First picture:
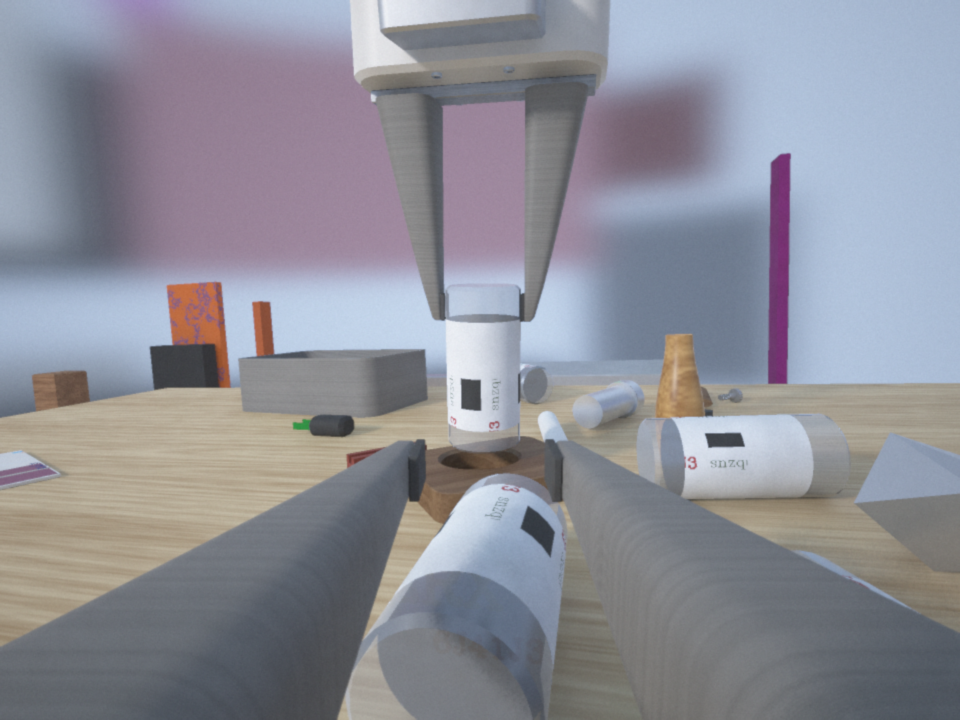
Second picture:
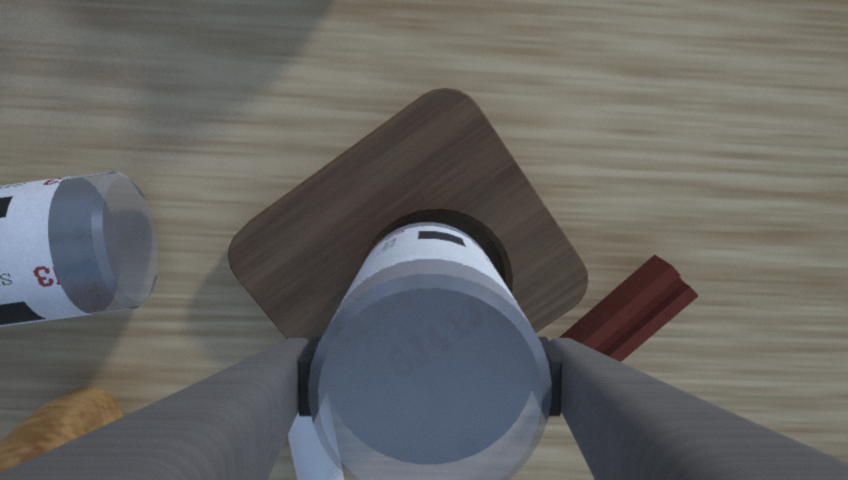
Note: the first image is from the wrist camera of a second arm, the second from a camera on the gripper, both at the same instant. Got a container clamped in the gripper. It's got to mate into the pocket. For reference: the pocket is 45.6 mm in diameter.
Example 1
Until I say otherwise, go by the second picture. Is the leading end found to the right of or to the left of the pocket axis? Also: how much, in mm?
3.0 mm left
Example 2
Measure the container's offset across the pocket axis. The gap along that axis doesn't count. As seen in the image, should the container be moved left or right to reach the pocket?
Right
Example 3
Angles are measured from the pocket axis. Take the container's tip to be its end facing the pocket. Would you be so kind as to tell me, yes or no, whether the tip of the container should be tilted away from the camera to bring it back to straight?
No
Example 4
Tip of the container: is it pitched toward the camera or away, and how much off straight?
Away, 7°
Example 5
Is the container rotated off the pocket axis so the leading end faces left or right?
right
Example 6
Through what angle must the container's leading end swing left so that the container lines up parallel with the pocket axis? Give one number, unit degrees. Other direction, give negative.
2
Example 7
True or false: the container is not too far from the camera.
True
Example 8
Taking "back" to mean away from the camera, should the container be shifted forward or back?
back
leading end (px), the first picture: (484, 441)
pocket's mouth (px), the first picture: (479, 456)
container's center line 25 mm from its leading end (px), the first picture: (483, 400)
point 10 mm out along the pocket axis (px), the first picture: (479, 440)
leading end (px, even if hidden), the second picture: (427, 288)
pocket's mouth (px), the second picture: (436, 284)
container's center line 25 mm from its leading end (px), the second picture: (427, 307)
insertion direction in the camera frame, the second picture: [-0.05, -0.23, 0.97]
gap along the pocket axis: 9.5 mm
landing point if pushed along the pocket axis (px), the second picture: (425, 279)
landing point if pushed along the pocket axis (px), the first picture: (484, 457)
